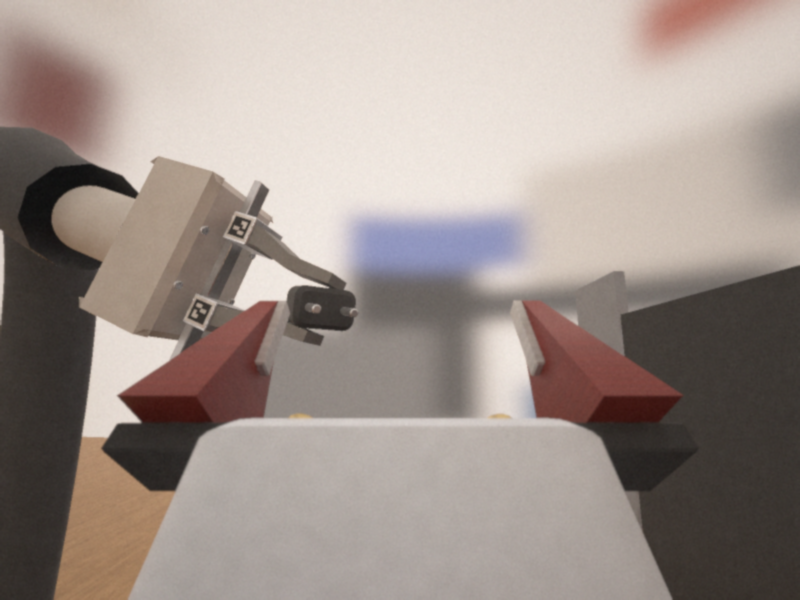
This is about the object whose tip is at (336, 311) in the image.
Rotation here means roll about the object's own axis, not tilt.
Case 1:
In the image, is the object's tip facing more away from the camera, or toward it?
toward
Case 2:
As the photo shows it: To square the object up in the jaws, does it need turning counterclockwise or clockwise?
clockwise
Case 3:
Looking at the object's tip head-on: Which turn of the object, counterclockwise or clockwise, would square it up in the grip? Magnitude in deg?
clockwise, 16°
